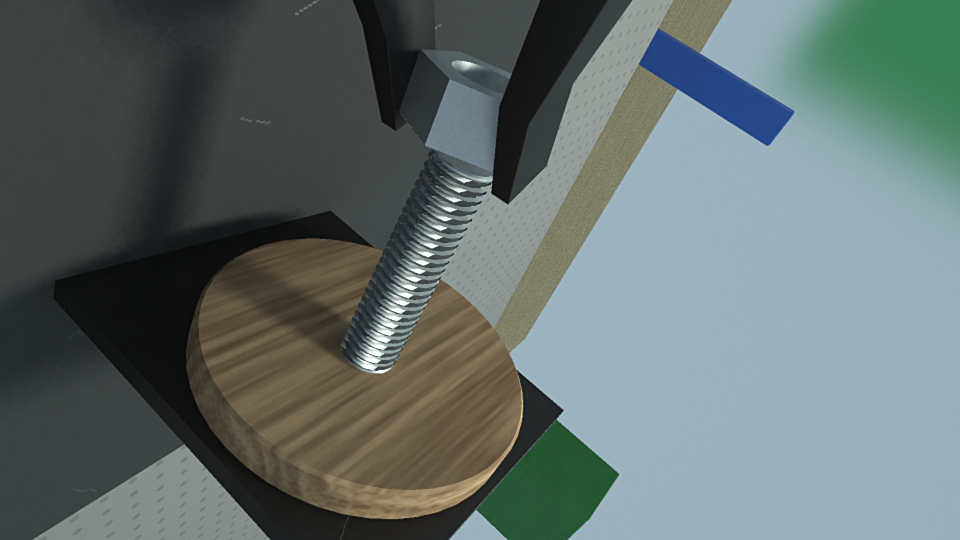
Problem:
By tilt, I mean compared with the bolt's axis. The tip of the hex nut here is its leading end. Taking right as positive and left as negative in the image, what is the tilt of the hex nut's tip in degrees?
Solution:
4°
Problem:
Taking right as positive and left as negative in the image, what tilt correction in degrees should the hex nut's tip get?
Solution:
-4°
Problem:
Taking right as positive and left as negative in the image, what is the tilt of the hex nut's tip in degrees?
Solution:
4°
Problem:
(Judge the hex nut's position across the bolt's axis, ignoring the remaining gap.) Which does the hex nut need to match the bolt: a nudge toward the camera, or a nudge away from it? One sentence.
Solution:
It needs a nudge away from the camera.
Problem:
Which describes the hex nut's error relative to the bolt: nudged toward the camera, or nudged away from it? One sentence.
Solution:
It's nudged toward the camera.
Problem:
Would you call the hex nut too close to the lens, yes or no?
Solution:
Yes
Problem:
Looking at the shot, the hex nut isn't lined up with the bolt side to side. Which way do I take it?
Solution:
Right
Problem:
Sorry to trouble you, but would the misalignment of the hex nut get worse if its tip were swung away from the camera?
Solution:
No
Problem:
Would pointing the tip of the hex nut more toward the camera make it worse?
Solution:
Yes
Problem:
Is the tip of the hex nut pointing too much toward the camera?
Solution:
Yes
